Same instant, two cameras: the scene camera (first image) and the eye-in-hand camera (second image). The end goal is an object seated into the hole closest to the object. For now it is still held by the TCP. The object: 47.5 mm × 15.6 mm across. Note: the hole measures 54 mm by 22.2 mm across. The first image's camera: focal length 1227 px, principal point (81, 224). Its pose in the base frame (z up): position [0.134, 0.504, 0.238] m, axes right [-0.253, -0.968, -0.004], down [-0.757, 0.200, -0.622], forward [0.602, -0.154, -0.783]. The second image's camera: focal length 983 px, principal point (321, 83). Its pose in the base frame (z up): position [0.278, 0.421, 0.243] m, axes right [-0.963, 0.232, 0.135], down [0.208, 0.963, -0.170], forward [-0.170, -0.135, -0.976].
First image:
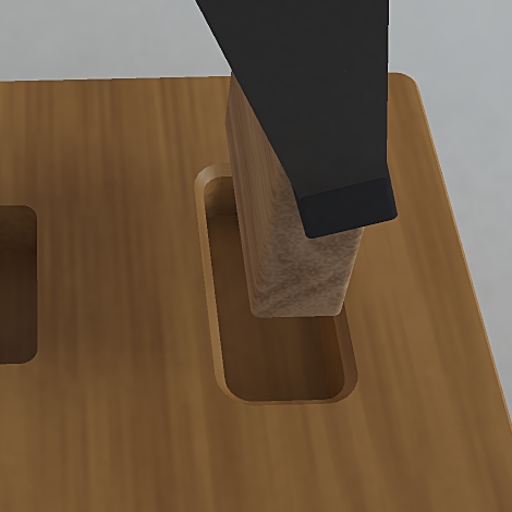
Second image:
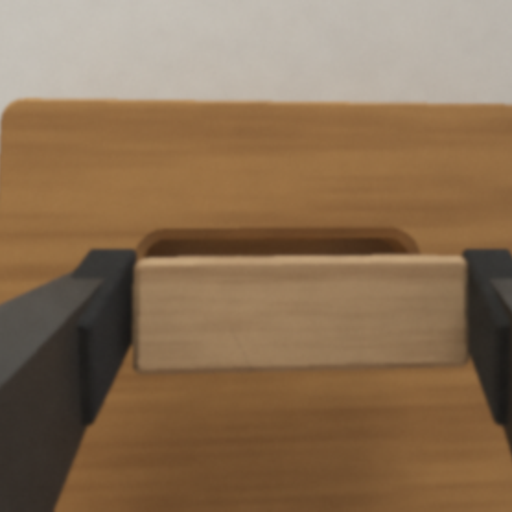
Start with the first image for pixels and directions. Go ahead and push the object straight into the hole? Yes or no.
Yes. It's lined up and straight, so slide it straight in.

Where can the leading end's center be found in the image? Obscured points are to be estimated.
(278, 212)

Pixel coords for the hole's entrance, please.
(271, 274)

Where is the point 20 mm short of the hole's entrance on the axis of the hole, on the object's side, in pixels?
(284, 209)

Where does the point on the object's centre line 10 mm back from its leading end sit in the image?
(285, 177)

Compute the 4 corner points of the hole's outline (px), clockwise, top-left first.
(201, 170), (308, 168), (350, 393), (228, 396)

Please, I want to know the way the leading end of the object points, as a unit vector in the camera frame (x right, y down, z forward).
[0.00, 0.62, 0.78]

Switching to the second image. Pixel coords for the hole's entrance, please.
(279, 294)

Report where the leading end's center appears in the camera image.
(278, 300)

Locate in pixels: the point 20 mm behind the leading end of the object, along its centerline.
(289, 305)

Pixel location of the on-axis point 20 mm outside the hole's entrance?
(289, 298)

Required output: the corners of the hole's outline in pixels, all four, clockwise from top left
(142, 238), (411, 236), (414, 348), (139, 355)

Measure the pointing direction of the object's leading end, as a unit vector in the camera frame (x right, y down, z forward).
[-0.13, 0.17, 0.98]

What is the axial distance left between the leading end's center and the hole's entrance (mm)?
17

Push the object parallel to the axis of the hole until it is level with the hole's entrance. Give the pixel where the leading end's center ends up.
(270, 296)

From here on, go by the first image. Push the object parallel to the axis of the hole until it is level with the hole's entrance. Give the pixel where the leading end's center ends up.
(268, 267)

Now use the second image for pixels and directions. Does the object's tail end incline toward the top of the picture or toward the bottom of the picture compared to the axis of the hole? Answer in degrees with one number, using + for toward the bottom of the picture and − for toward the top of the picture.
0
